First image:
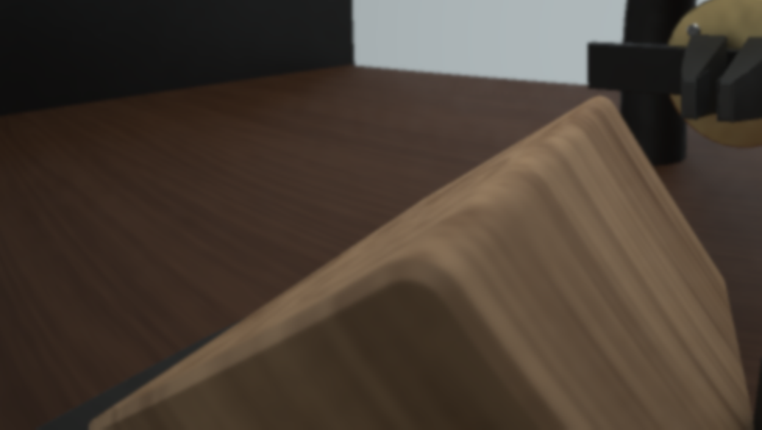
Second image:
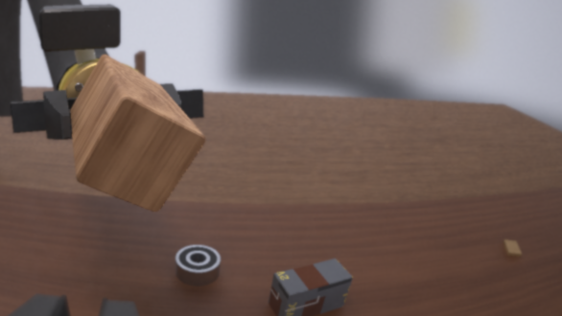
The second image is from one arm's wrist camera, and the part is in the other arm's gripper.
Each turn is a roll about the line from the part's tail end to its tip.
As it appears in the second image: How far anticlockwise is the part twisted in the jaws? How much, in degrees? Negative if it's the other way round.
-31
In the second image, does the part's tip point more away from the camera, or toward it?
toward
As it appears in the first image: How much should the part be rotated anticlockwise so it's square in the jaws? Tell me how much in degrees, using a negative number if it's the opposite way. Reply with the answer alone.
-31
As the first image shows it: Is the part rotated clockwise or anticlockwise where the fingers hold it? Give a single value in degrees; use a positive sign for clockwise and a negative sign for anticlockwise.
-31
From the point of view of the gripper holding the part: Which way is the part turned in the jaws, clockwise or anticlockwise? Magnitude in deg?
31° anticlockwise
